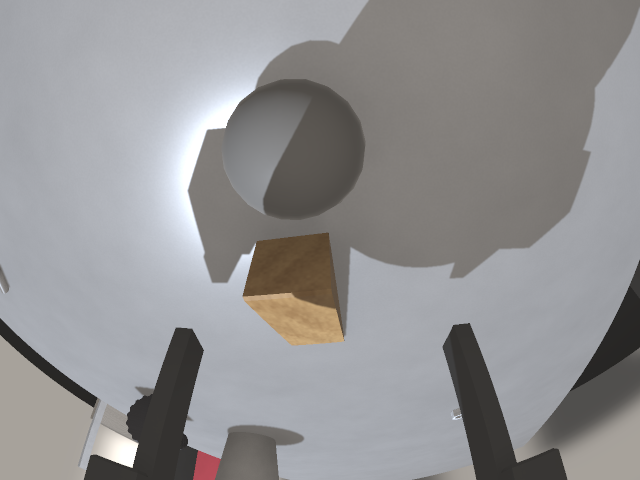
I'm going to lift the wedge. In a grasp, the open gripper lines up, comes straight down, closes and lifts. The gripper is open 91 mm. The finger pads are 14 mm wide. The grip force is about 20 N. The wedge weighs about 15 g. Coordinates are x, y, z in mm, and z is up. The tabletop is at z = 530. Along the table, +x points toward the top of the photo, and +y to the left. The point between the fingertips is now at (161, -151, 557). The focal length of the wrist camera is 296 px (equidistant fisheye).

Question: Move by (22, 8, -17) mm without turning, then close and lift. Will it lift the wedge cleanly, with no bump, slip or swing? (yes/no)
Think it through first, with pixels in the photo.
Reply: Open fingertips: (176, 265) and (431, 262)
Their height above the table: 10 mm
Way in: clear.
The fingers overlap it by 17 mm from their tips.
Width at the pads: 26 mm
Once gripped, the pads press on it head-on.
Weight: about 15 g
Center of mass: (302, 300), 20 mm horizontally from the middle of where it's gripped
The pads can hold that.
Answer: yes
